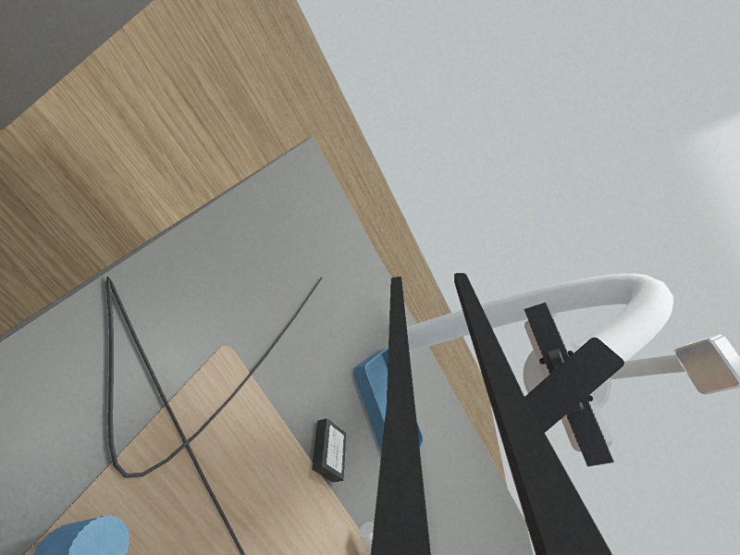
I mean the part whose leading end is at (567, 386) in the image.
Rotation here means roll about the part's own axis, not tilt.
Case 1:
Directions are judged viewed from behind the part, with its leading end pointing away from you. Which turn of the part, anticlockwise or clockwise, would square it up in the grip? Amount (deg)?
Anticlockwise, 26°
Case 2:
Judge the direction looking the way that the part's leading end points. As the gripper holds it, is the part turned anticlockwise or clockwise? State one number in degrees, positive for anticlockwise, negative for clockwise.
-26
